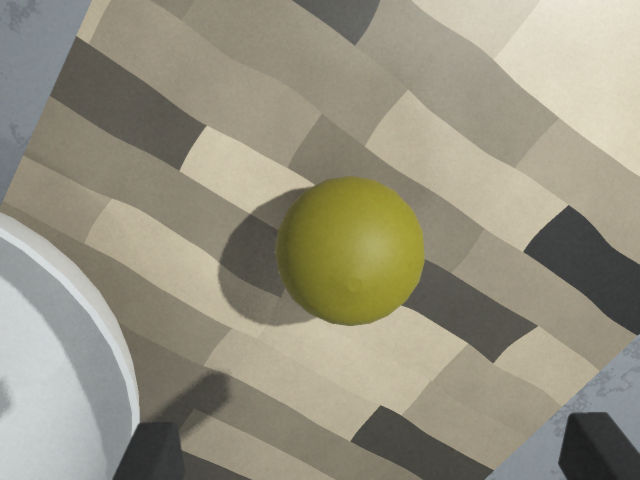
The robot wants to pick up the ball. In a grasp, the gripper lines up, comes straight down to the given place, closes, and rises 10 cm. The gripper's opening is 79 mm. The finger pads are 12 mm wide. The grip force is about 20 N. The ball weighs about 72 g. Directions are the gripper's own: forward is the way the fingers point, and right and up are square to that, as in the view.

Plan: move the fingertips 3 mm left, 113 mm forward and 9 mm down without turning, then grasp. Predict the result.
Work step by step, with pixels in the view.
Open fingertips: [243, 260] and [427, 256]
Their height above the table: 25 mm
Way in: clear.
The fingers overlap it by 36 mm from their tips.
Width at the pads: 61 mm
Once gripped, the pads press on it head-on.
Weight: about 72 g
Center of mass: [349, 250], 6 mm horizontally from the middle of where it's gripped
The pads can hold that.
Answer: It's held firmly, and lifts cleanly.

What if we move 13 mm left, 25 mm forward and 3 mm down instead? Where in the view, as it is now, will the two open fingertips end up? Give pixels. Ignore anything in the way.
[156, 381] and [463, 374]

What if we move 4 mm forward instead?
[186, 433] and [553, 425]
